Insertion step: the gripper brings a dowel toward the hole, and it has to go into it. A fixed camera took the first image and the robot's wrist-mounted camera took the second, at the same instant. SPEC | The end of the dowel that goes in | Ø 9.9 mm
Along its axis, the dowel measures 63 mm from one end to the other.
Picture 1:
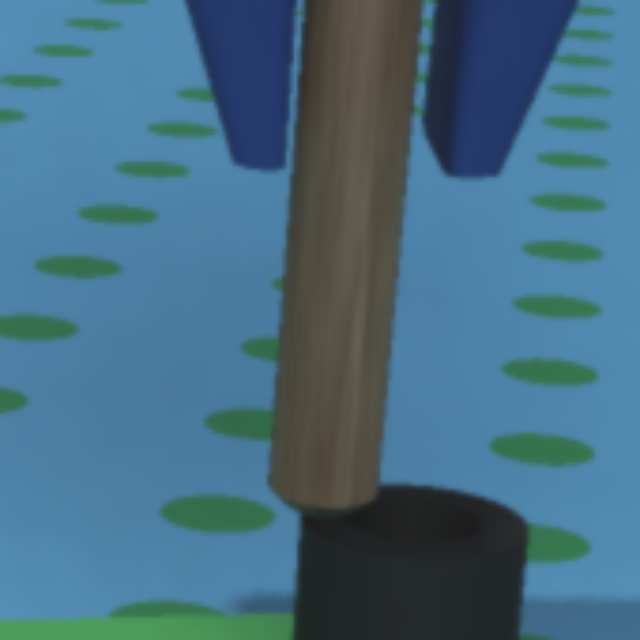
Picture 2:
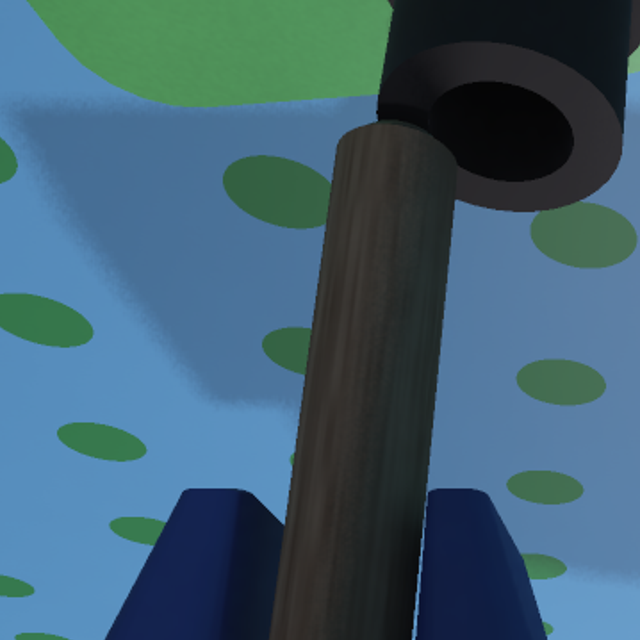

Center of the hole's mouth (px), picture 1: x=414, y=520

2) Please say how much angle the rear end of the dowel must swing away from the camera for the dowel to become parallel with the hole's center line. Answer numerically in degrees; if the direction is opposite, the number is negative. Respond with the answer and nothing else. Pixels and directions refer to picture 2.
-4

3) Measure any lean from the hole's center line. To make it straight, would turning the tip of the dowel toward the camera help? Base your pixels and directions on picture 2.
No
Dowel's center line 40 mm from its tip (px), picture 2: x=346, y=598
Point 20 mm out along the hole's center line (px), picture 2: x=478, y=332
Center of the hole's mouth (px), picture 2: x=501, y=134
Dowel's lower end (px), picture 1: x=321, y=502
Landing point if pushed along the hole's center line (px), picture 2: x=401, y=132
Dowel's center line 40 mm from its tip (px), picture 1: x=358, y=60

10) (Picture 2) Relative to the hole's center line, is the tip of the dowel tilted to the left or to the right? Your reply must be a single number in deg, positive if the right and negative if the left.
-2

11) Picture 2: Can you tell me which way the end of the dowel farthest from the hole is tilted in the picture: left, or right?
Right
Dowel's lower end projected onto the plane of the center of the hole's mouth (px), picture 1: x=320, y=517

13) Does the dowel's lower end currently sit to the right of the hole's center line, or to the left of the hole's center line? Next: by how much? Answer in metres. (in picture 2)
Left, 0.008 m

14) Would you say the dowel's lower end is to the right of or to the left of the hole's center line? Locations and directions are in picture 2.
Left
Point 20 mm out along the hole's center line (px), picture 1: x=431, y=303
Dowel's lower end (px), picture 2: x=399, y=145
